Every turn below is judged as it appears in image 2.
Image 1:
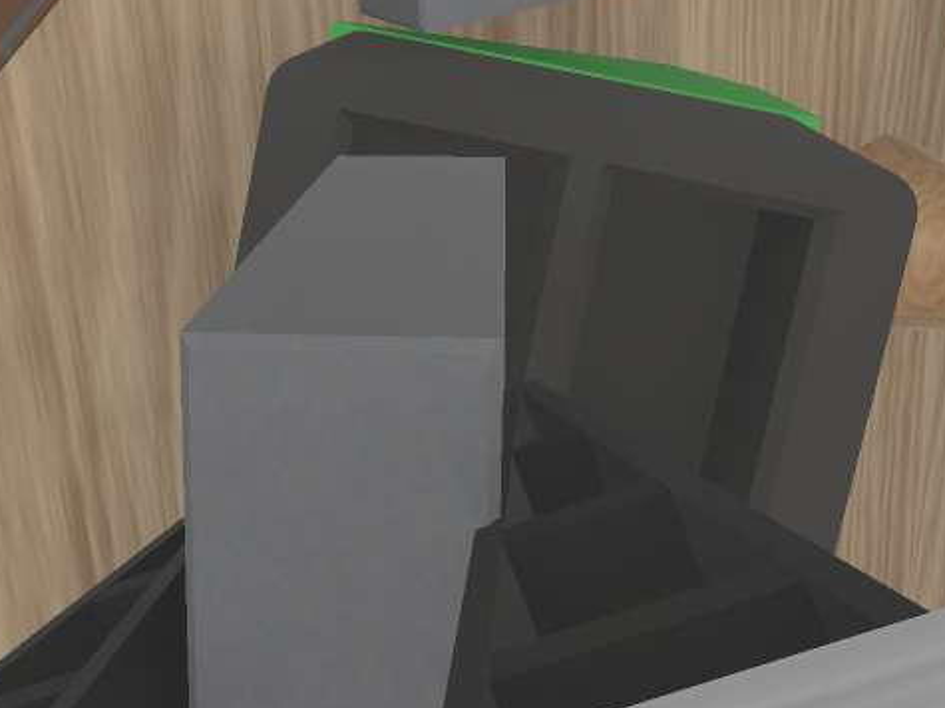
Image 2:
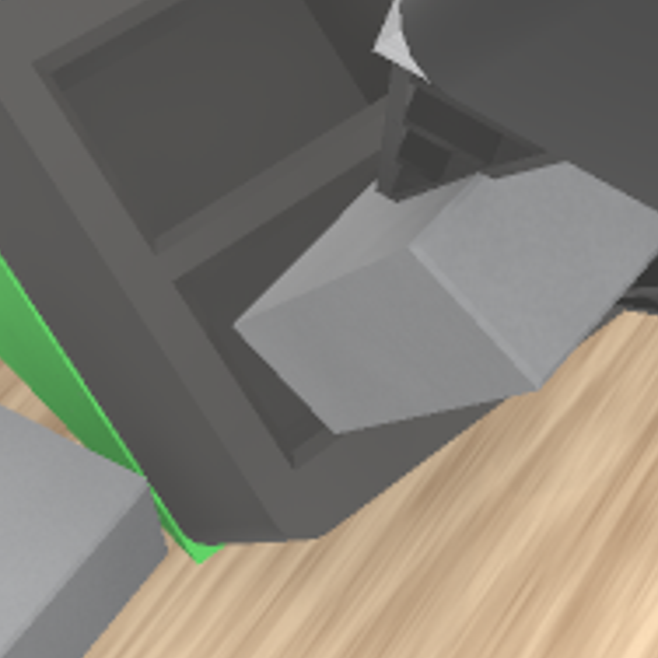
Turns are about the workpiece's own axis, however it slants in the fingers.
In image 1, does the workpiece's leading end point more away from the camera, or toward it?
Away
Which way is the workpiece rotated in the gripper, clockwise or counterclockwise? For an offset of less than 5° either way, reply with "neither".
Clockwise
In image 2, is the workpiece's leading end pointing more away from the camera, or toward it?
Away
